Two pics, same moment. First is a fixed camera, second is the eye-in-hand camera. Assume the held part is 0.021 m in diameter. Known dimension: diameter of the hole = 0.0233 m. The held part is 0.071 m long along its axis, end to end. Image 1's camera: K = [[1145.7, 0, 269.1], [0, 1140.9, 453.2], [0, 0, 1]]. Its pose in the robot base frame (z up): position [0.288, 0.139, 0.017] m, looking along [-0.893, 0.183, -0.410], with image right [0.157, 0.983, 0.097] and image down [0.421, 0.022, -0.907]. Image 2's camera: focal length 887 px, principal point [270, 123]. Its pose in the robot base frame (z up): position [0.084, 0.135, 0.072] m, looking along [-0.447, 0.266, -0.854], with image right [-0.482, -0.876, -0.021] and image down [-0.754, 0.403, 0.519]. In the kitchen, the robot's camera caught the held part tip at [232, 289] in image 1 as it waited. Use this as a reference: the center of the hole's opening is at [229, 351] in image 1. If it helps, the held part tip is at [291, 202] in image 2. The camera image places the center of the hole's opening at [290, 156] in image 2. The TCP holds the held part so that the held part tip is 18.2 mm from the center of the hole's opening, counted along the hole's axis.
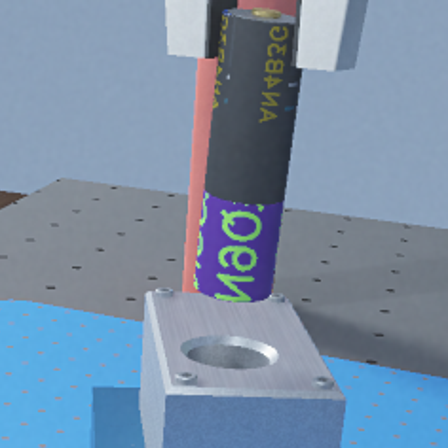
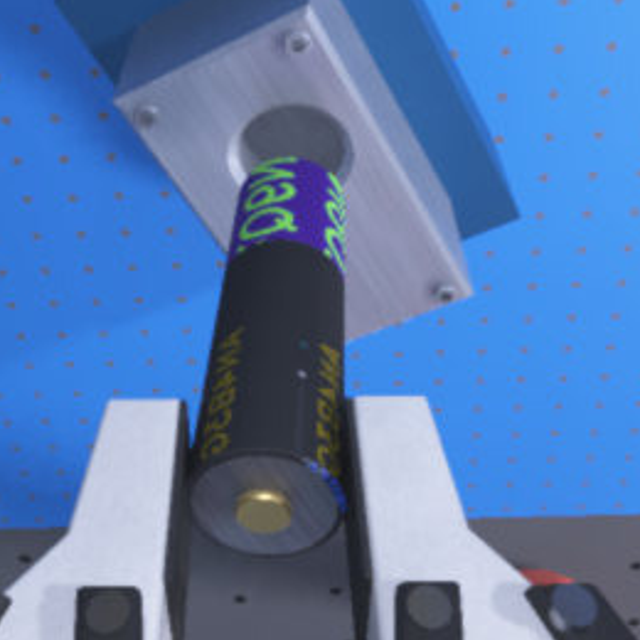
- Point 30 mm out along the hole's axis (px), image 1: [238, 245]
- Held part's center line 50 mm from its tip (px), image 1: [255, 100]
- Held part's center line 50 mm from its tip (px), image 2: [274, 391]
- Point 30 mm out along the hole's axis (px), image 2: [290, 245]
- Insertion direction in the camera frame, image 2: [0.02, -0.52, 0.85]
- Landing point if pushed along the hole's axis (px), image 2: [291, 151]
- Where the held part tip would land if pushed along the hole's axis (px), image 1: [227, 352]
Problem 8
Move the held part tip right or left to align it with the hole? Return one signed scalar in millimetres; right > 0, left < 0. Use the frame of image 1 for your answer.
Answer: 1
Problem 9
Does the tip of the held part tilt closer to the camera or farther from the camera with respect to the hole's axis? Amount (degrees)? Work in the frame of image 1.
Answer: Farther, 3.2°
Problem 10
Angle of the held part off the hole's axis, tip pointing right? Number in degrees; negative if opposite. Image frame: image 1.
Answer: -1.9
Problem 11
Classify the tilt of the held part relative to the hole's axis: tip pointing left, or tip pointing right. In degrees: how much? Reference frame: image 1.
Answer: Left, 1.9°
